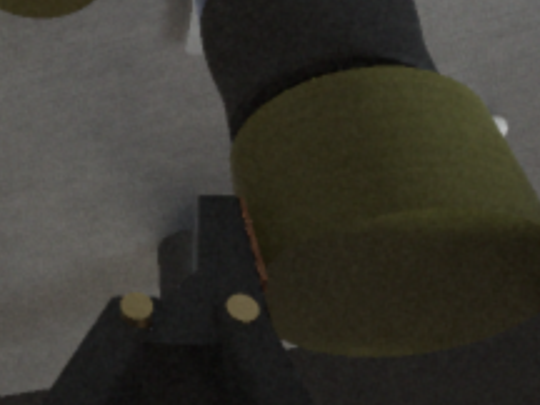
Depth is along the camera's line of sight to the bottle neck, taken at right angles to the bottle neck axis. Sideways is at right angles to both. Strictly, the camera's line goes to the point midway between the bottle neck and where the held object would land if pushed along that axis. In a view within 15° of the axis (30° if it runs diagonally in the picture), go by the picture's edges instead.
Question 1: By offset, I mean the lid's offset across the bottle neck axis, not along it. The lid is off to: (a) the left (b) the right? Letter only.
b

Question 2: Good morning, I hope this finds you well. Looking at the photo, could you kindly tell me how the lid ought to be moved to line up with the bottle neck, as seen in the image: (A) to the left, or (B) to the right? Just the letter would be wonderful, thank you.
A

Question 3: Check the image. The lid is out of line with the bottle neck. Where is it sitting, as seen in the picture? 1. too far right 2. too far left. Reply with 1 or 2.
1
